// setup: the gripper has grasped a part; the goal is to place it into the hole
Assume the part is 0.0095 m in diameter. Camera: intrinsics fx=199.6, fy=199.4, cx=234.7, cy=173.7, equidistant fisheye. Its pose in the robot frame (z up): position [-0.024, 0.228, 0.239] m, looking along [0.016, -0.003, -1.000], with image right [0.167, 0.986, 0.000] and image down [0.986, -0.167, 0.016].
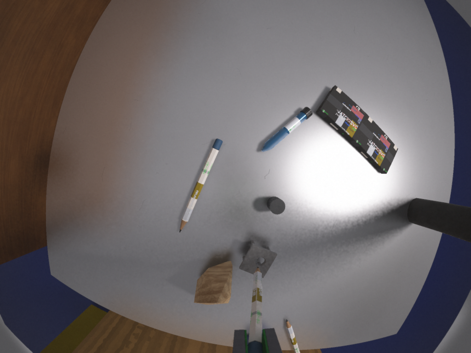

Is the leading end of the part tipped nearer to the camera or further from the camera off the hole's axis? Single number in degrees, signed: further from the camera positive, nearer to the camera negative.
1.8
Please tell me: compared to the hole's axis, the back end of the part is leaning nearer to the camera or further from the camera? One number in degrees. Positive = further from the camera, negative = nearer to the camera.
-1.8
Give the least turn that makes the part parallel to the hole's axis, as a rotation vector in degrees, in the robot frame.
[-6, 1, 0]
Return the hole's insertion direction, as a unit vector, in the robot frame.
[0.00, 0.00, -1.00]
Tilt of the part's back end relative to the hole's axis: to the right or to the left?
Left
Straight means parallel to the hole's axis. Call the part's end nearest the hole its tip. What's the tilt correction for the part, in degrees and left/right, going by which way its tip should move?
6.3° left
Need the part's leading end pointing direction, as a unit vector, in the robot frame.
[0.02, 0.11, -0.99]
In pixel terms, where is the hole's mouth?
x=260, y=261
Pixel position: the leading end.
x=257, y=267
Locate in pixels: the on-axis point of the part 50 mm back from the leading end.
x=257, y=290
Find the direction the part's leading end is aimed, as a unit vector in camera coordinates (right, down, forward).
[0.11, -0.01, 0.99]
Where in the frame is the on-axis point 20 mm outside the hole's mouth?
x=262, y=269
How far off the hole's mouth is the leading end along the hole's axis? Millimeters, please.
Unclear from this far: roughly 0 to 22 mm. A closer look would settle it.
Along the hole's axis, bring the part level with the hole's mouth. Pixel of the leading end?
x=256, y=261
